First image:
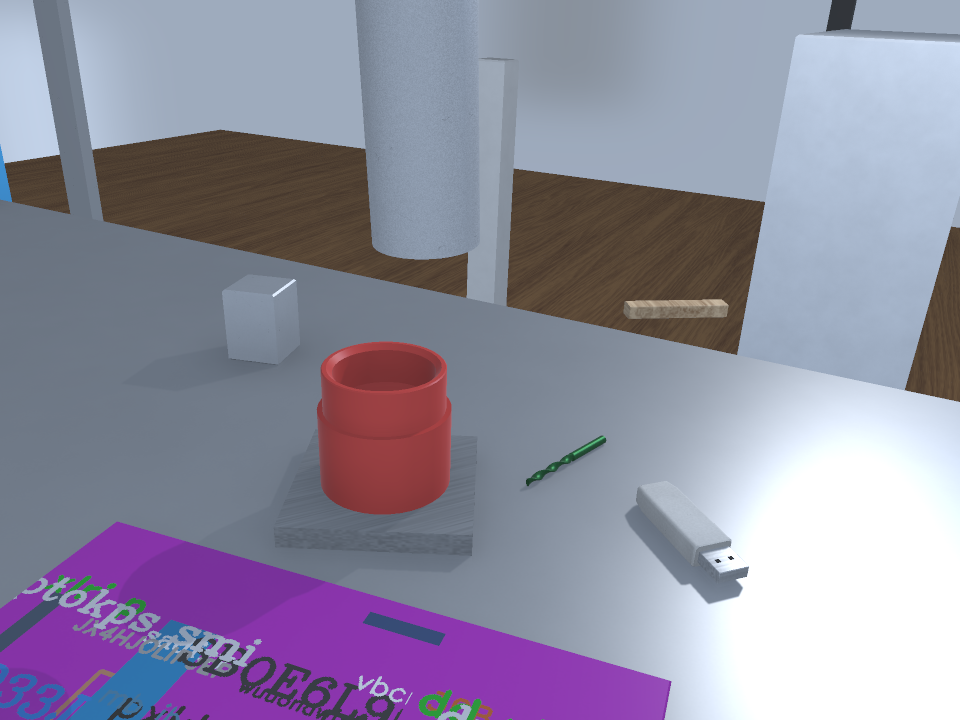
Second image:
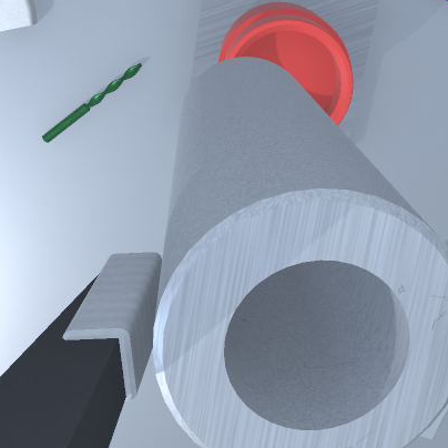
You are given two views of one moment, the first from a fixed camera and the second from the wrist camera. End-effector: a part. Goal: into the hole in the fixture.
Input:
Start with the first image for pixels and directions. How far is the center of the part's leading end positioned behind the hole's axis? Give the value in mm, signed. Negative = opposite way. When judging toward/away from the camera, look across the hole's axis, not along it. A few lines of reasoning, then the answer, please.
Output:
Tip at [426, 241], hole at [384, 365]
Gap along the axis ≈ 45.4 mm
Pushed straight in, it lands at [425, 362]
Its miss has a component of 2.9 px away from the viewer
Scale that way ≈ 1.15 px/mm
Offset = 2.9 / 1.15 = 2.5 mm
Answer: 2.5

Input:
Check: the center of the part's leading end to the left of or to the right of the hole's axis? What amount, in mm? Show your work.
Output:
Tip at [426, 241], hole at [384, 365]
Gap along the axis ≈ 45.4 mm
Pushed straight in, it lands at [425, 362]
Its miss has a component of 41.0 px to the right
Scale that way ≈ 2.78 px/mm
Offset = 41.0 / 2.78 = 14.7 mm
Answer: 14.7 mm right

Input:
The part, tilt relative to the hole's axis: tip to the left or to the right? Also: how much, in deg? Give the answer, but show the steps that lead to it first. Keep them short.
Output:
Tip at [426, 241]
50 mm back along its center line: [420, 87]
If it were straight, that would be at [427, 86]
The difference has a component of 7.6 px to the left
At about 3.2 px/mm, that's 7.6 / 3.2 = 2.4 mm
Its rear end leans asin(2.4 / 50) = 3° that way, so its tip points to the right
Answer: 3 degrees right

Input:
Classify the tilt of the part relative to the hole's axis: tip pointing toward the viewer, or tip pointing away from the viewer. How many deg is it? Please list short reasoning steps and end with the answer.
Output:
If it were straight, the part would be seen about 74° from end-on
It's seen about 72° from end-on
Its rear end leans 74 - 72 = 2° toward the viewer, so its tip points away from the viewer
Answer: 2 degrees away
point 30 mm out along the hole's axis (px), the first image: [383, 286]
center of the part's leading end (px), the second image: [246, 122]
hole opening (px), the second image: [287, 86]
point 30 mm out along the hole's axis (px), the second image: [294, 104]
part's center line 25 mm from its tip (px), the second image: [252, 142]
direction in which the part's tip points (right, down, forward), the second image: [-0.13, -0.26, 0.96]
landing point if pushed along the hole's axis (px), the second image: [244, 91]
